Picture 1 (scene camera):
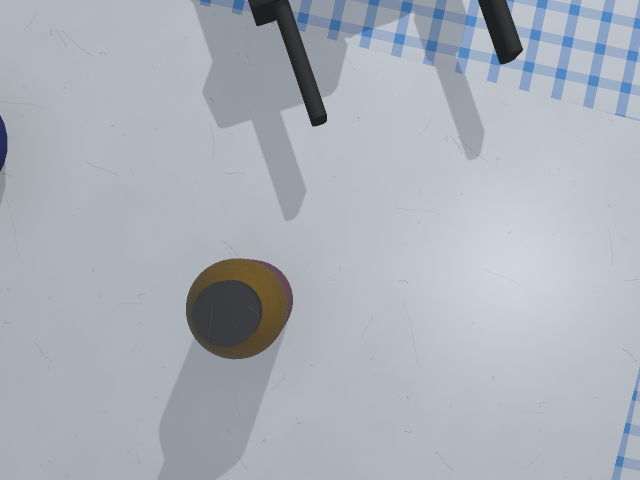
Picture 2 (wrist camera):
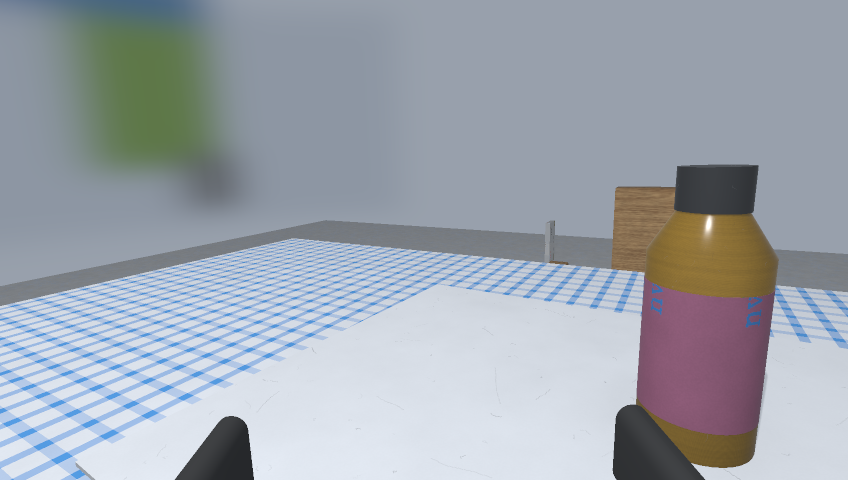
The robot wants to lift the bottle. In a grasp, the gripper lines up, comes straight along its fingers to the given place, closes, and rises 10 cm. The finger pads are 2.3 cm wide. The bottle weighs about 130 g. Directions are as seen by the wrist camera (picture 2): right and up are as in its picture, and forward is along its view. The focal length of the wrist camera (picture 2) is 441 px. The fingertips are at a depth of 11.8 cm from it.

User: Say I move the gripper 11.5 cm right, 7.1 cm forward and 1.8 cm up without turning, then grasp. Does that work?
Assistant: Yes
